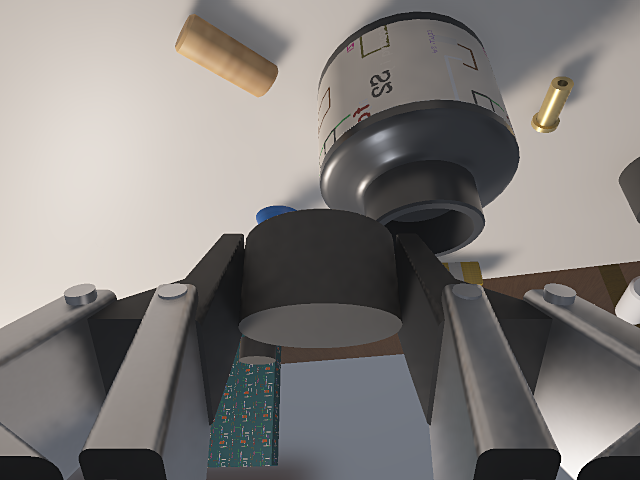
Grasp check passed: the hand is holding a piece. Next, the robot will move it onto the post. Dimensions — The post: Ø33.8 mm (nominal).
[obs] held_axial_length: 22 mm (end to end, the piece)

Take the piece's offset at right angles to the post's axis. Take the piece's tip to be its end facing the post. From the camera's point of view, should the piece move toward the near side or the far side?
Toward the far side.
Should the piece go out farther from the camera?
Yes
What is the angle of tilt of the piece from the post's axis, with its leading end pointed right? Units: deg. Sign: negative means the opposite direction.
1
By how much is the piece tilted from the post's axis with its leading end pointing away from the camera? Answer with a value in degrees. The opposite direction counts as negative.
-2
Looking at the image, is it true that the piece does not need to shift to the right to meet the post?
No
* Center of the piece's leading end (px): x=319, y=246
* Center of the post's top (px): x=424, y=235
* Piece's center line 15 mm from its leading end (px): x=320, y=302
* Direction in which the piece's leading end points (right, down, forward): [-0.01, -0.88, 0.47]
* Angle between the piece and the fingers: 41 degrees
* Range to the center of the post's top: 12.0 cm
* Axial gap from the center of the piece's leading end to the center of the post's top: 9 mm
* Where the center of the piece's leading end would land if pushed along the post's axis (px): x=318, y=219
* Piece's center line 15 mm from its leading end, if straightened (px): x=320, y=301
